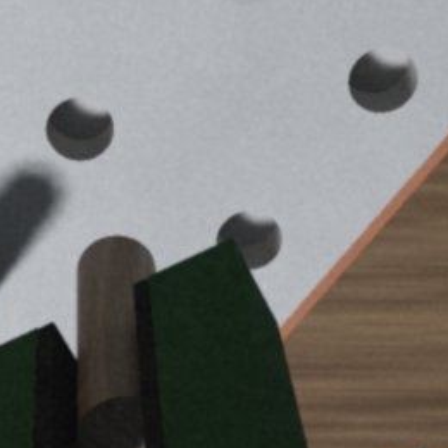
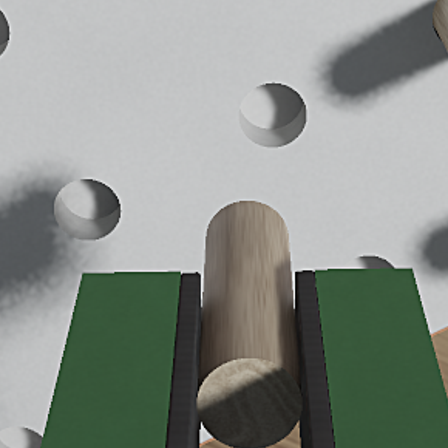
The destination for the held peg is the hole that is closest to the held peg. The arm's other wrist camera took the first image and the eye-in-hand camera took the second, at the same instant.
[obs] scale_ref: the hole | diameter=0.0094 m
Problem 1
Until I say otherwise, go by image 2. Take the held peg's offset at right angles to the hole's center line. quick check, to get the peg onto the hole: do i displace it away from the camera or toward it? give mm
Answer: away from the camera, 1.8 mm
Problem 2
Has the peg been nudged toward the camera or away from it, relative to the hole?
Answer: Toward it
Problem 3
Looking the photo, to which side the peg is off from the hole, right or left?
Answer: Left
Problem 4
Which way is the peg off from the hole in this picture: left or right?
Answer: left
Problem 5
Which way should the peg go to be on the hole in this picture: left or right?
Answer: right
